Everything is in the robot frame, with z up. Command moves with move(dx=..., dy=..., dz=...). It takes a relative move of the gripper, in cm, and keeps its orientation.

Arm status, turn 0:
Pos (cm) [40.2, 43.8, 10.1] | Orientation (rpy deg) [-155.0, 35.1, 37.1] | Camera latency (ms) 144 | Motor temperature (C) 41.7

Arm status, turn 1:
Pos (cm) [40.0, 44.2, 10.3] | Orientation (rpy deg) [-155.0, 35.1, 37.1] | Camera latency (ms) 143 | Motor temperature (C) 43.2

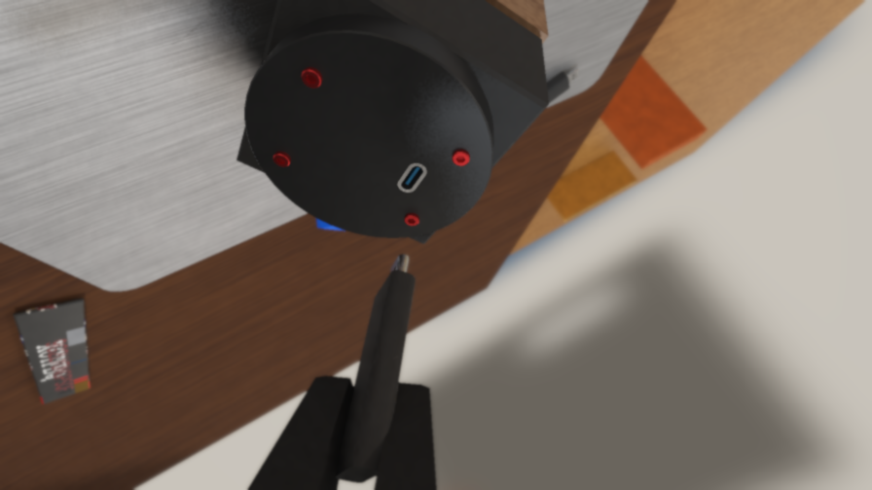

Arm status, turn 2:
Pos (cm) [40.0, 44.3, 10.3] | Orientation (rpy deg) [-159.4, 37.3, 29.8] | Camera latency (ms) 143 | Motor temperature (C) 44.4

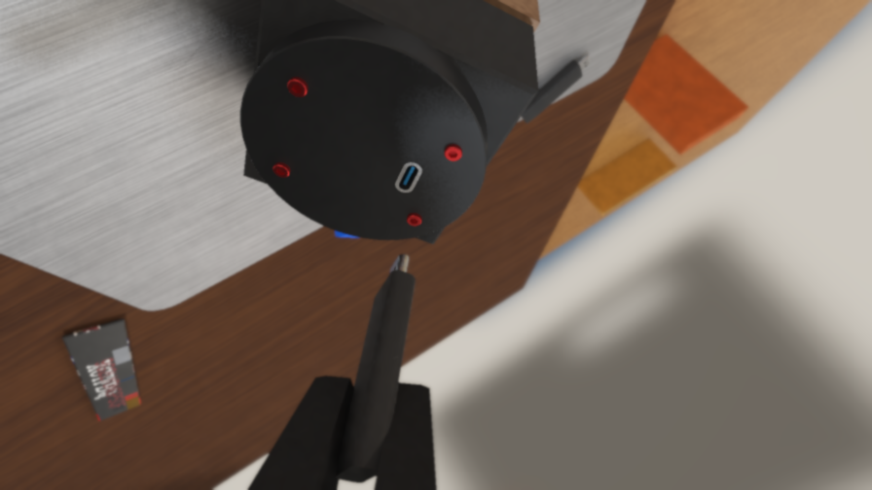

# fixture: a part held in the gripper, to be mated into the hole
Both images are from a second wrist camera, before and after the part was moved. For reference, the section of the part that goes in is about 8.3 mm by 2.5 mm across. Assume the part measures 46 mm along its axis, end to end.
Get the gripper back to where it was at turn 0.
move(dx=0.2, dy=-0.5, dz=-0.2)
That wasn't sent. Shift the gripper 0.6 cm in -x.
move(dx=-0.6, dy=0.0, dz=0.0)
